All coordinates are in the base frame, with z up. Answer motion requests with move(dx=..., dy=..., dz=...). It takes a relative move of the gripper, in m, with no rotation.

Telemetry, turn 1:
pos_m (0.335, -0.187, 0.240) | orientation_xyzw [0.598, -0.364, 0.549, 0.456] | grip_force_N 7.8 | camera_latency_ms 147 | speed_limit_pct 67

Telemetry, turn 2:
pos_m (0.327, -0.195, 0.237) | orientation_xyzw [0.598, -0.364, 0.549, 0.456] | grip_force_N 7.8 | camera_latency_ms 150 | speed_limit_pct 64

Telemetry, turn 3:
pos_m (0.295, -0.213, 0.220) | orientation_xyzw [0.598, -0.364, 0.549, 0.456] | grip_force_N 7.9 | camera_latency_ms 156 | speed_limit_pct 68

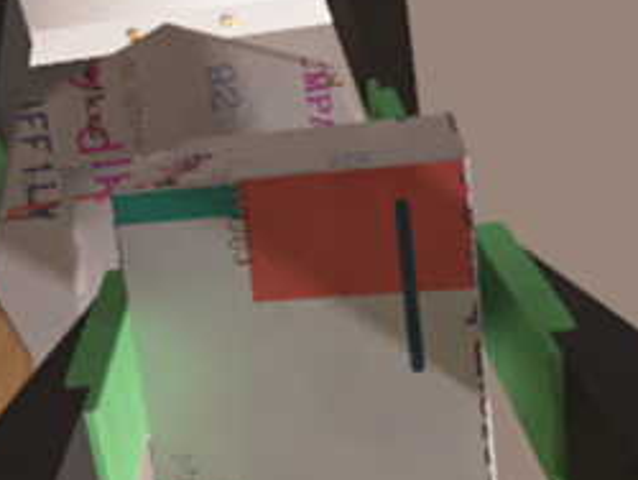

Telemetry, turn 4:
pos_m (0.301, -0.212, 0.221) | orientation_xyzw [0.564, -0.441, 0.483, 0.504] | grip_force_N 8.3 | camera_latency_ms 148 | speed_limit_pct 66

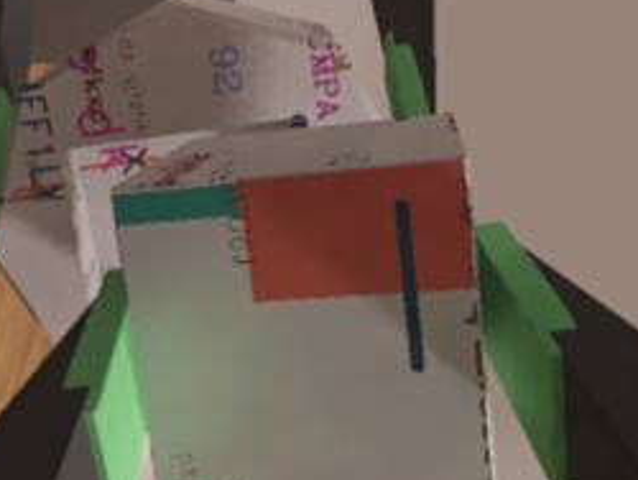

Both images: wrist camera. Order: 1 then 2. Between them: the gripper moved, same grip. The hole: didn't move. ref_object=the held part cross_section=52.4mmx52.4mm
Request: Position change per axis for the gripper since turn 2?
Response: (-0.026, -0.017, -0.016)

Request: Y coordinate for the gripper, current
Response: -0.212 m
